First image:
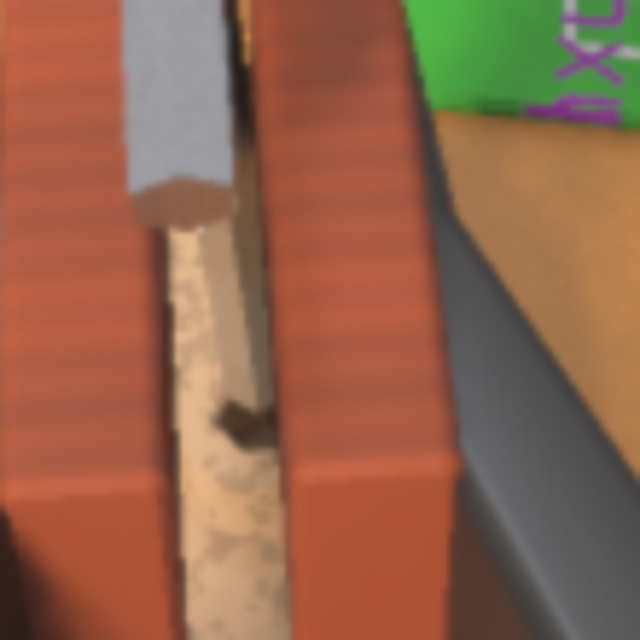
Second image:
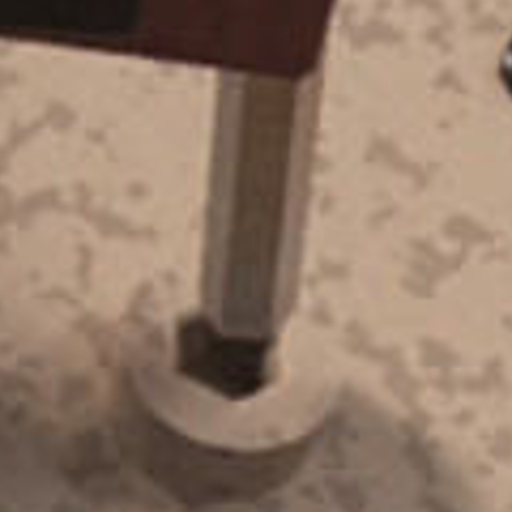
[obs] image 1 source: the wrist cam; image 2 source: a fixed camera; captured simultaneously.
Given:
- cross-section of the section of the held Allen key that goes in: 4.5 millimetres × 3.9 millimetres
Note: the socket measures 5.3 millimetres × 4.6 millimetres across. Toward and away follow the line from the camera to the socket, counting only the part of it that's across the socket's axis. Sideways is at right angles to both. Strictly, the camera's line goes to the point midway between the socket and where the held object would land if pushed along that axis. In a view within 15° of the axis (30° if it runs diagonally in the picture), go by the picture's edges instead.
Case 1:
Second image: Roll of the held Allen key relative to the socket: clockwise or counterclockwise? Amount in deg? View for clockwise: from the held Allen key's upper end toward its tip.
22° counterclockwise

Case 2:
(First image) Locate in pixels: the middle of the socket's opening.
[257, 412]

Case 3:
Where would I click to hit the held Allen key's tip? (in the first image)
[256, 378]

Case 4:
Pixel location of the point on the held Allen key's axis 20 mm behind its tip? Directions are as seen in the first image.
[232, 222]

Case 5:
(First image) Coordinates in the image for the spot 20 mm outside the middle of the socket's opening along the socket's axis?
[255, 210]

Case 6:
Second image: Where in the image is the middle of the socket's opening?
[233, 348]

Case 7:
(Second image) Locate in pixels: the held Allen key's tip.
[246, 305]

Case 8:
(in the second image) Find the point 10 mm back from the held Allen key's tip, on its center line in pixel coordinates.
[259, 179]

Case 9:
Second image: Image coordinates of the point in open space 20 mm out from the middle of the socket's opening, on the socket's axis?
[334, 131]

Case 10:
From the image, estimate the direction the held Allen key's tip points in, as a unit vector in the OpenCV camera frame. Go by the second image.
[0.09, 0.60, 0.80]

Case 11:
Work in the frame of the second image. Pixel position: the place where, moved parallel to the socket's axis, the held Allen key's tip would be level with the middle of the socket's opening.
[228, 346]

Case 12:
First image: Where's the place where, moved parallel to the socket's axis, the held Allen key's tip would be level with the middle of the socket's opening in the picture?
[256, 416]
